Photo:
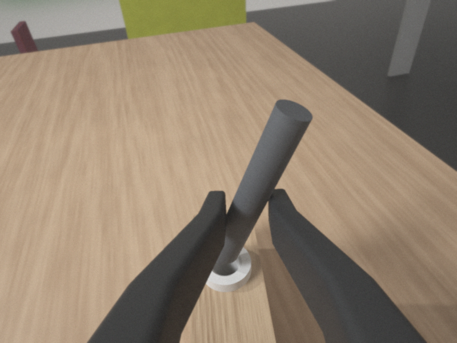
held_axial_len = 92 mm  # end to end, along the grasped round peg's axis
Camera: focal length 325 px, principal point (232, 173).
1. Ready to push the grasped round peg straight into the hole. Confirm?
Not yet. Swing the grasped round peg's top 20.4 degrees left and 3.0 degrees to the far side, pivoting on its lower end. Move the grasped round peg 2.7 mm right. Then push it straight in.
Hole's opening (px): (225, 262)
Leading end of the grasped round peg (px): (220, 260)
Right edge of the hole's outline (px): (239, 260)
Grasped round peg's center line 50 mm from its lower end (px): (253, 194)
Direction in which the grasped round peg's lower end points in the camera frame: [-0.30, 0.74, 0.61]
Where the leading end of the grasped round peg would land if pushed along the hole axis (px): (220, 263)
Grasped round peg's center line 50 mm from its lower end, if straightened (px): (211, 189)
